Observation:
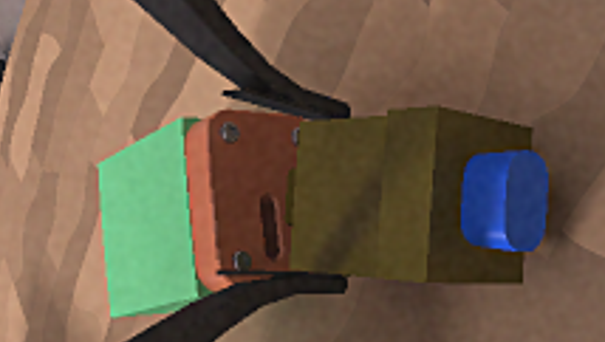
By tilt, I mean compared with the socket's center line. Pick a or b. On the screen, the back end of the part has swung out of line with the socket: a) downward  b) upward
a
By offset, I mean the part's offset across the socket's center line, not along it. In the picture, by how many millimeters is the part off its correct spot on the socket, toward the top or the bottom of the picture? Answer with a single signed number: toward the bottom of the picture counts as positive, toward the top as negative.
-4.8 mm
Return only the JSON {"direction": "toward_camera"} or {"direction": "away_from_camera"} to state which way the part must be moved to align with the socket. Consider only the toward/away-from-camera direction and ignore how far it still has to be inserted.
{"direction": "toward_camera"}
